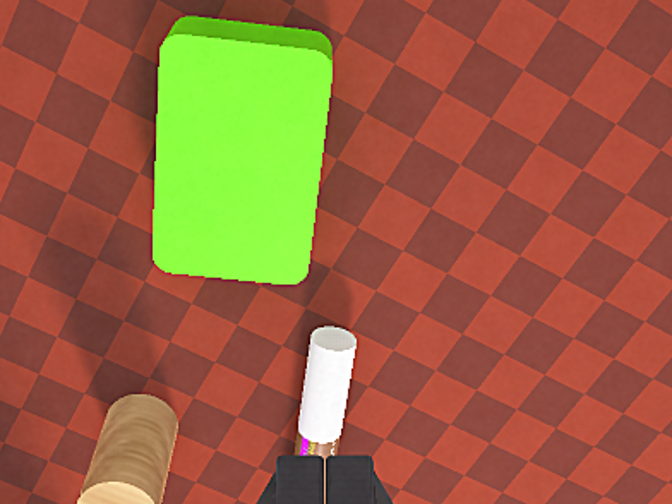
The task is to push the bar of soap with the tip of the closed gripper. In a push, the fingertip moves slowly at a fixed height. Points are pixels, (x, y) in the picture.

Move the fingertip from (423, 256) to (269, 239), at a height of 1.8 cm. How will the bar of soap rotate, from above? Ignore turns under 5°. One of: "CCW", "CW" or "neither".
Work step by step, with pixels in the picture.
In the picture, it goes mostly left.
The center of mass is at (241, 154). Projected to the push's height, it's at (239, 162).
The push's line passes below the center of mass.
Pushing left, below the center of mass, turns it clockwise.
Answer: CW
